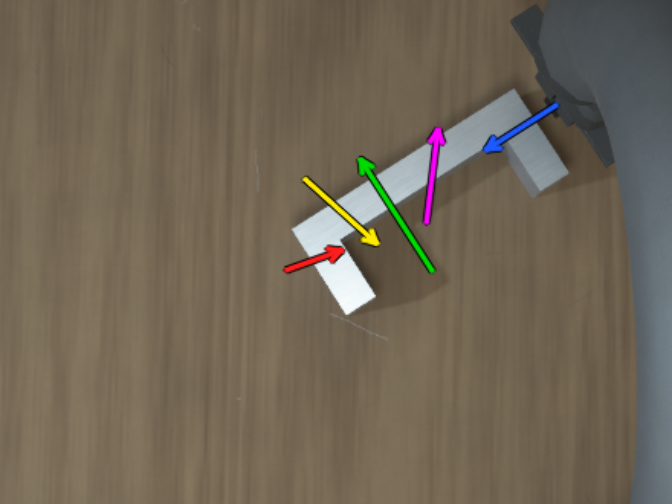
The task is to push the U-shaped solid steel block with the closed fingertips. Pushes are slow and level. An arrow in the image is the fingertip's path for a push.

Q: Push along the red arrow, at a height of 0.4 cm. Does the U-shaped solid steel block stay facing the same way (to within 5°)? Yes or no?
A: Yes
